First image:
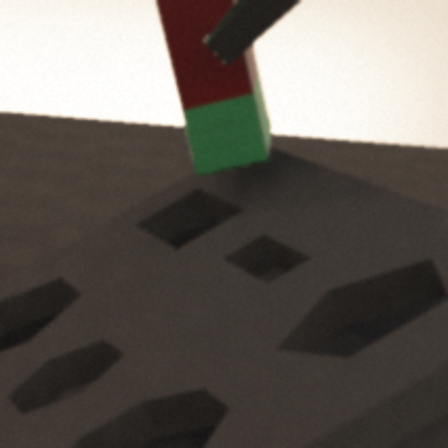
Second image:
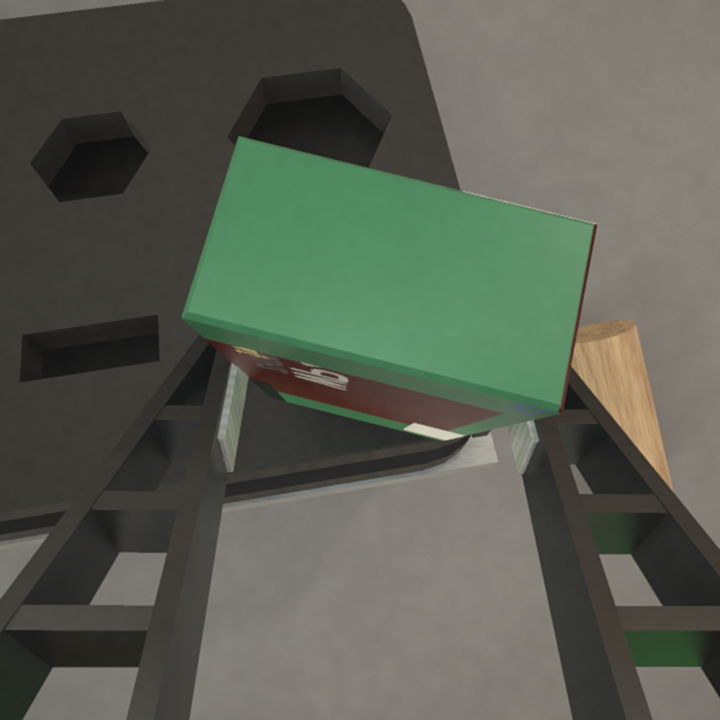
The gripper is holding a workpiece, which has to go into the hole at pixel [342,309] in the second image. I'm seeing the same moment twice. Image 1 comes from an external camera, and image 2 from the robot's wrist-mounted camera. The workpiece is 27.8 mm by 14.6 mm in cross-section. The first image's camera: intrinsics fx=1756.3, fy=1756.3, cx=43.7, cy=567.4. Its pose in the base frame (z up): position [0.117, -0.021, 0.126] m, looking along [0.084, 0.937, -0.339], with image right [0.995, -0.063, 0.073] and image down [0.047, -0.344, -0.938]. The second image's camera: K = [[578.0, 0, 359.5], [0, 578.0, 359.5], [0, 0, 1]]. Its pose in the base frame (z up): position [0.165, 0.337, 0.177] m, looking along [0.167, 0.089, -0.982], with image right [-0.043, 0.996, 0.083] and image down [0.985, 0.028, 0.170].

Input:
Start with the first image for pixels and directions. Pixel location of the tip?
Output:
[235, 152]
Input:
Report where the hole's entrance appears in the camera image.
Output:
[187, 217]
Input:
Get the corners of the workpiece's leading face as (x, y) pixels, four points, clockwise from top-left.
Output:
[207, 144], [270, 128], [266, 160], [199, 176]
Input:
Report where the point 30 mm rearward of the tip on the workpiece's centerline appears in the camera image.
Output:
[202, 6]
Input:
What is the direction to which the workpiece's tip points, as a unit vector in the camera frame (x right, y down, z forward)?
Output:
[0.26, 0.87, 0.41]
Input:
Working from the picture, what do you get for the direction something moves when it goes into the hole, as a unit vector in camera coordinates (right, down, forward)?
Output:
[0.45, 0.79, 0.42]
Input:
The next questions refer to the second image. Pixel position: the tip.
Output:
[367, 375]
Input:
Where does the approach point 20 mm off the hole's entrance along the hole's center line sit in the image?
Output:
[337, 249]
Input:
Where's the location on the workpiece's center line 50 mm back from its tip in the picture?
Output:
[393, 275]
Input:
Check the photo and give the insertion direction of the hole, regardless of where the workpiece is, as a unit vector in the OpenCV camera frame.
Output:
[0.00, 0.37, 0.93]
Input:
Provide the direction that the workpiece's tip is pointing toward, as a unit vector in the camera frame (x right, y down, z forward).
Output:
[-0.03, 0.18, 0.98]
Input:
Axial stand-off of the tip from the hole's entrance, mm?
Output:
6 mm
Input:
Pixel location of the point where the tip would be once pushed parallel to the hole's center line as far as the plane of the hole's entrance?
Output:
[367, 388]
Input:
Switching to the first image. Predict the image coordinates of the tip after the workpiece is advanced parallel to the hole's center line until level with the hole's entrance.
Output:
[248, 179]
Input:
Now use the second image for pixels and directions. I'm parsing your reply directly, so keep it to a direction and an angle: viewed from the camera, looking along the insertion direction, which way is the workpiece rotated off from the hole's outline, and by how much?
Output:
clockwise 23°
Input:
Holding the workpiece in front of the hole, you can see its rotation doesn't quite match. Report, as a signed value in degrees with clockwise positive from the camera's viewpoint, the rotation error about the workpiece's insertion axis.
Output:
+23 degrees
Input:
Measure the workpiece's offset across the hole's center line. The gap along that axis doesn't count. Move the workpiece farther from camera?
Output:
Yes
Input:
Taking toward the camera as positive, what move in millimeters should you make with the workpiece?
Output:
-15 mm
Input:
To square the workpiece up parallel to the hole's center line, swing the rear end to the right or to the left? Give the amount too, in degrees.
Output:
left, 1°
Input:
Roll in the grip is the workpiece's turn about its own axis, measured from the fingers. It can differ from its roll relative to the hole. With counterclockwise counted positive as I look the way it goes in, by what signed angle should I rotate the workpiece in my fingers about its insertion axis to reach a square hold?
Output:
14°
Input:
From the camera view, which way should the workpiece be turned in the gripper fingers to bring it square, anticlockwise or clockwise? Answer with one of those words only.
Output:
anticlockwise
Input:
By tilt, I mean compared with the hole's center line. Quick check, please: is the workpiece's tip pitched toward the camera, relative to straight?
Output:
No
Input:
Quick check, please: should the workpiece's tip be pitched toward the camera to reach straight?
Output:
Yes
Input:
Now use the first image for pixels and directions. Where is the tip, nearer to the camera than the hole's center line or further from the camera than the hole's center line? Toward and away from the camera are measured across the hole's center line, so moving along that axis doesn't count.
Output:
further
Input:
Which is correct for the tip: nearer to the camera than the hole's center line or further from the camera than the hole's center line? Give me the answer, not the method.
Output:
further
